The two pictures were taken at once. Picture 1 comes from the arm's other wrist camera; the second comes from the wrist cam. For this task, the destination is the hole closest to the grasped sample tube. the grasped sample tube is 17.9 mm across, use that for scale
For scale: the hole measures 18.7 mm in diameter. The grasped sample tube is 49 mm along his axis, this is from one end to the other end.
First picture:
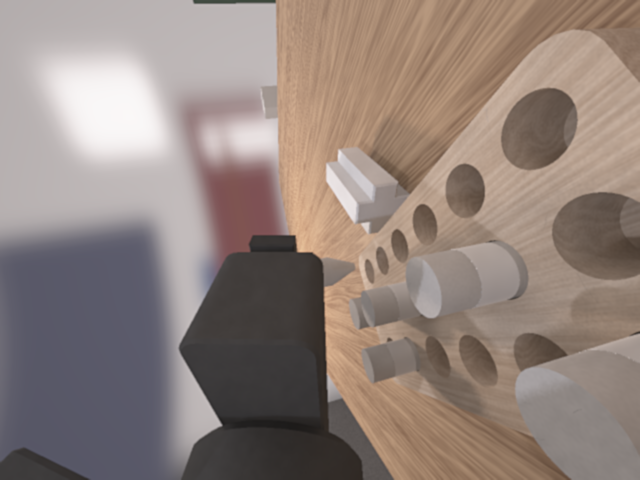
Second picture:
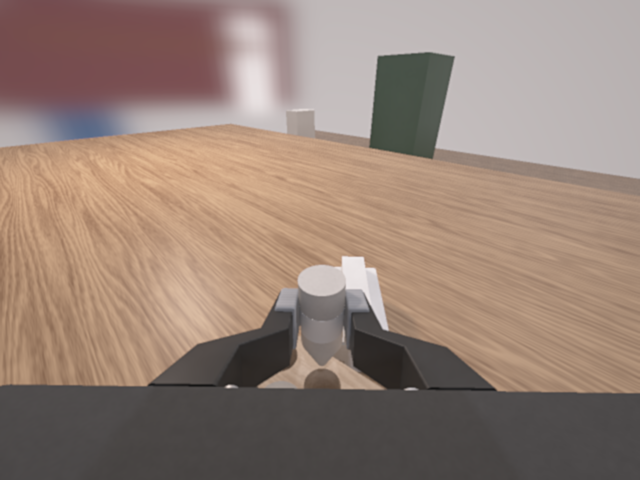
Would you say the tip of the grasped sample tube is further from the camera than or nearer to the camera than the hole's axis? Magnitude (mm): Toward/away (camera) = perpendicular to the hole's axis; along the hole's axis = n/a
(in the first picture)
0.3 mm further

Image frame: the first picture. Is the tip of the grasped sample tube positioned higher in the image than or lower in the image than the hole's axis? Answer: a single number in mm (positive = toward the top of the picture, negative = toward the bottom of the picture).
-0.2

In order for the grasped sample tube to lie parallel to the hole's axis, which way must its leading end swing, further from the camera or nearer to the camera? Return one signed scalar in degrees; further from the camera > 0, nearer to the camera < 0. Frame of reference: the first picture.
0

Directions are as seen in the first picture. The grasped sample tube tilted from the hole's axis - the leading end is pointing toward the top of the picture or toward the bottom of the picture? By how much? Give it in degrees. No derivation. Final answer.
0 degrees
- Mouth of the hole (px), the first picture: x=382, y=260
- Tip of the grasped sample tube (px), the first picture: x=354, y=266
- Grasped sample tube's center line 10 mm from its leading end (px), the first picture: x=339, y=269
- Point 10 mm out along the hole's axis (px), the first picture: x=367, y=263
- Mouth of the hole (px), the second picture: x=322, y=385
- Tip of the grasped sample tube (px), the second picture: x=321, y=361
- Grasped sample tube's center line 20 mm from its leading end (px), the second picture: x=321, y=332
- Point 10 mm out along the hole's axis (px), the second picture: x=322, y=373
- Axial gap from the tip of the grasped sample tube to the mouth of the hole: 18.9 mm
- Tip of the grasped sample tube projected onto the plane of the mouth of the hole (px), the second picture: x=321, y=385
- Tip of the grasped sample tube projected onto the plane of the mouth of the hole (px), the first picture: x=381, y=260
